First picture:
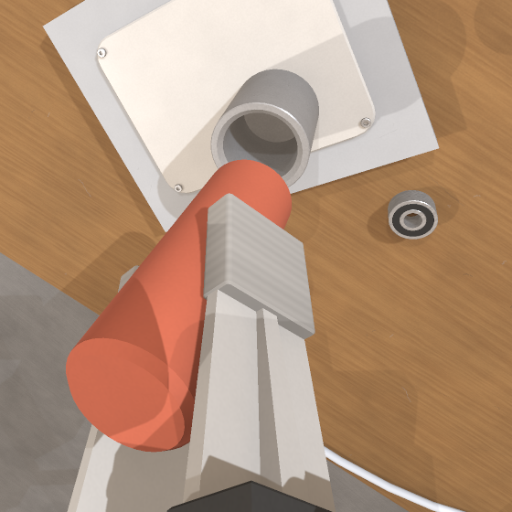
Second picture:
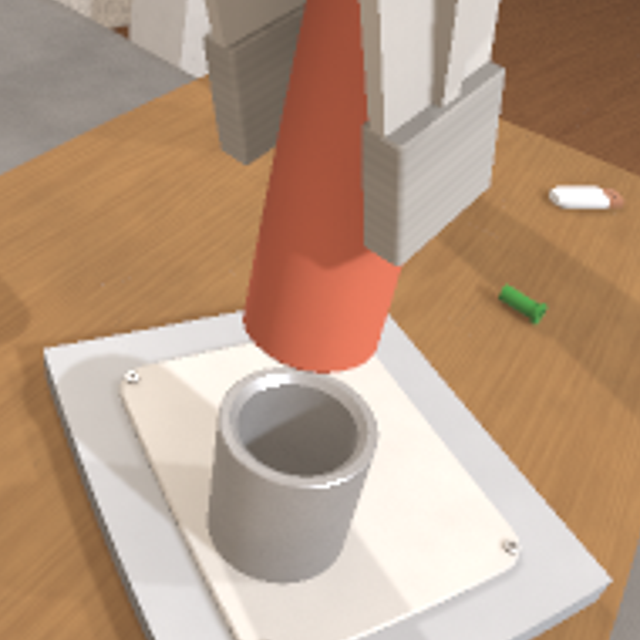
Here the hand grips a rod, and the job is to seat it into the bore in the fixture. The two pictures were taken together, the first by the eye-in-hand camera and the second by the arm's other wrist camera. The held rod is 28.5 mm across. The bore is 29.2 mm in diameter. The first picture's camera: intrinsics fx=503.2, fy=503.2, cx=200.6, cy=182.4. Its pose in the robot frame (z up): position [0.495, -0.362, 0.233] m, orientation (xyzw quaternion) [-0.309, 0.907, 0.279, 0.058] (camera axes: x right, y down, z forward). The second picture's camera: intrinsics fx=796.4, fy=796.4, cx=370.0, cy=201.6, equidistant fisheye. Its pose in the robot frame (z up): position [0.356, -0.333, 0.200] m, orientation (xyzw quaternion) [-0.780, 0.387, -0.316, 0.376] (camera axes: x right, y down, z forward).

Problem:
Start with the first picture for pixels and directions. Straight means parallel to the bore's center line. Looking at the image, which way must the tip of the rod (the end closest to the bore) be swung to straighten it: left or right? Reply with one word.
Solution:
left
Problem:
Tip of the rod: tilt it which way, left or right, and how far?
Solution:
5° to the left
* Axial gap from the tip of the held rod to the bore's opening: 31.0 mm
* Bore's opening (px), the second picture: (299, 422)
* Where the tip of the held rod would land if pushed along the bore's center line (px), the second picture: (289, 431)
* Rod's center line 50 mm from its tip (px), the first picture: (195, 287)
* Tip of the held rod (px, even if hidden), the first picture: (250, 196)
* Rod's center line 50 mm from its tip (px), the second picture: (364, 113)
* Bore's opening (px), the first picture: (258, 150)
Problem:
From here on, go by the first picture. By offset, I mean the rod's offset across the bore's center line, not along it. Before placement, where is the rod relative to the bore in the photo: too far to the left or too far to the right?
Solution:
It's too far to the right.
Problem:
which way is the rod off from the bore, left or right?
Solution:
right
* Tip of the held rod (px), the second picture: (309, 334)
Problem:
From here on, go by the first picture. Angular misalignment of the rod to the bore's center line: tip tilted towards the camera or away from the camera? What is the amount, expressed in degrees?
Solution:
Away, 1°
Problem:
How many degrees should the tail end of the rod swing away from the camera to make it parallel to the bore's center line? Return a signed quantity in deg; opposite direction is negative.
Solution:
1
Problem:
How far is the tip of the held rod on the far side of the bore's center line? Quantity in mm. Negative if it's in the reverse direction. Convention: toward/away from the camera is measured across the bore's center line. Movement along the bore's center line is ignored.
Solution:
1.3
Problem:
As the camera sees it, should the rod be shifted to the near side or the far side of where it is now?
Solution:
the near side
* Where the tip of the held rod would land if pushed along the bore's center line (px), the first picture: (266, 156)
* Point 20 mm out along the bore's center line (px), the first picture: (248, 174)
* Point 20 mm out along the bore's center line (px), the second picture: (312, 363)
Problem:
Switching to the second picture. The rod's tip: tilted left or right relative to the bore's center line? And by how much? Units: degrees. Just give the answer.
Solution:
Left, 1°
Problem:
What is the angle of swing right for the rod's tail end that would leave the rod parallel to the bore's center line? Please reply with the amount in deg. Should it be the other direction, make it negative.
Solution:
-1
